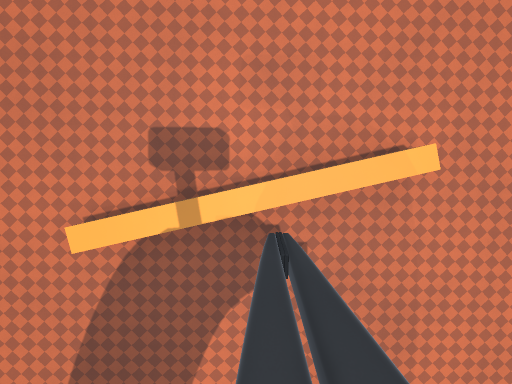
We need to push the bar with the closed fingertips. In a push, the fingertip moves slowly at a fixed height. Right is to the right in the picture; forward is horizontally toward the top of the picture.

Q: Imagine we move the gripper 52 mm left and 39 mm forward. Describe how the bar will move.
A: It slides, and turns clockwise by about 10° (seen from above).

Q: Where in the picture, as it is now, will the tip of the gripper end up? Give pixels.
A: [204, 187]

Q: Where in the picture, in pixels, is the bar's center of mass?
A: [254, 196]

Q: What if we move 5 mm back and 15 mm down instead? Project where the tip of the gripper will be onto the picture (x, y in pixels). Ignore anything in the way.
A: [275, 242]

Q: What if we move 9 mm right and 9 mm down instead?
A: [288, 239]

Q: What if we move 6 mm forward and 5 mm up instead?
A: [279, 236]

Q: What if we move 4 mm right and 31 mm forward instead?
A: [284, 199]

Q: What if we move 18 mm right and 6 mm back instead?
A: [302, 250]
